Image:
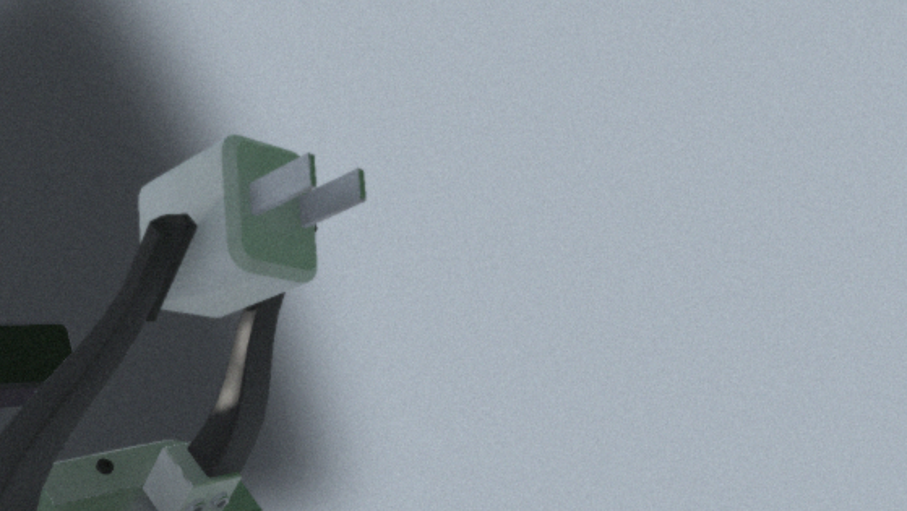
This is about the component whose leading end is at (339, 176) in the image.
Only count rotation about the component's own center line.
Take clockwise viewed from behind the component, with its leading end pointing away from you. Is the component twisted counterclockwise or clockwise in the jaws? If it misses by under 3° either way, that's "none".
counterclockwise
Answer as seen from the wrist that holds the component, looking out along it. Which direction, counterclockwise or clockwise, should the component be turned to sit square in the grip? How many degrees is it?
clockwise, 12°
